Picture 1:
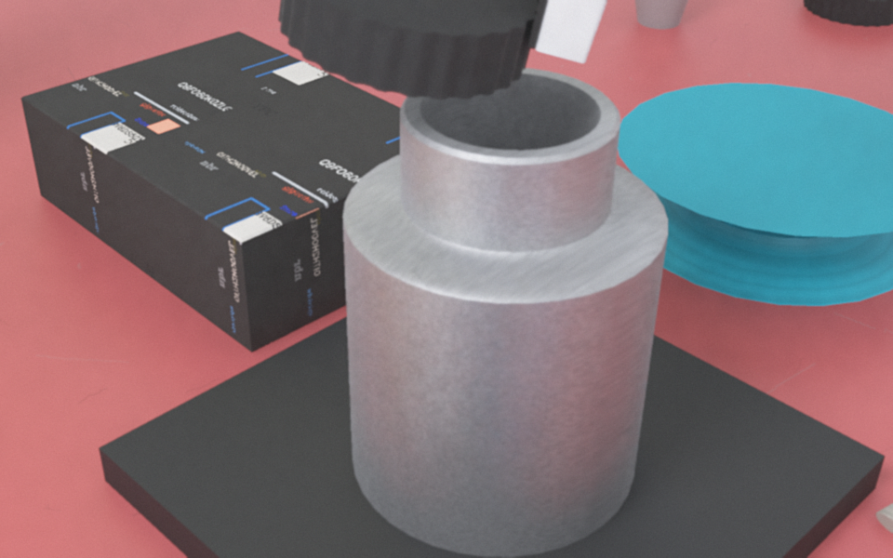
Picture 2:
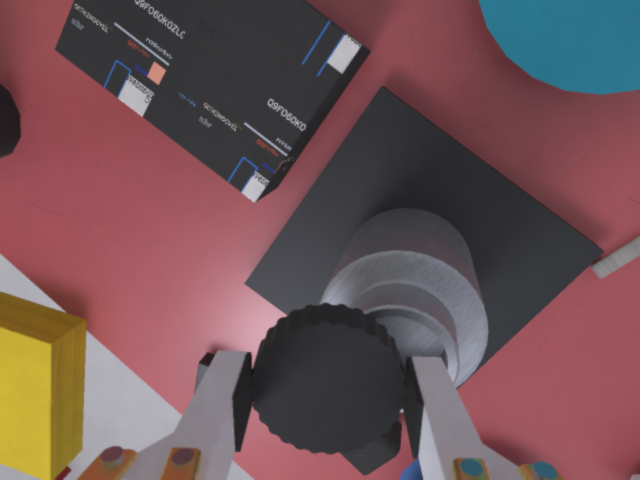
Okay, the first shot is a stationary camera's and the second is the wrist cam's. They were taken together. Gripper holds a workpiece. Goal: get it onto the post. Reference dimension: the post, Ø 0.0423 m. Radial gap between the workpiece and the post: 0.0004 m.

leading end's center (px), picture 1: (403, 37)
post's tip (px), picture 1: (510, 108)
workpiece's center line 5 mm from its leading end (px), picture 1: (408, 13)
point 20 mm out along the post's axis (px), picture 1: (515, 8)
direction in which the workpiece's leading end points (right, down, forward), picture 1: [-0.19, 0.79, 0.58]
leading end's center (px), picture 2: (328, 368)
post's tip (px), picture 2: (395, 362)
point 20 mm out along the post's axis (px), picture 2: (391, 398)
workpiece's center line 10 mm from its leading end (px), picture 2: (327, 387)
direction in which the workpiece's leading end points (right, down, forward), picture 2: [0.03, -0.32, 0.95]
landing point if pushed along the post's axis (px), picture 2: (335, 349)
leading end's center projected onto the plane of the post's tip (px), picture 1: (404, 94)
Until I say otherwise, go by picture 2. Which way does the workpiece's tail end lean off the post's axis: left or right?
right
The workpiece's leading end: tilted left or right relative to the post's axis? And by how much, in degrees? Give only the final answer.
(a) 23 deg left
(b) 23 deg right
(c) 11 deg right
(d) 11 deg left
d
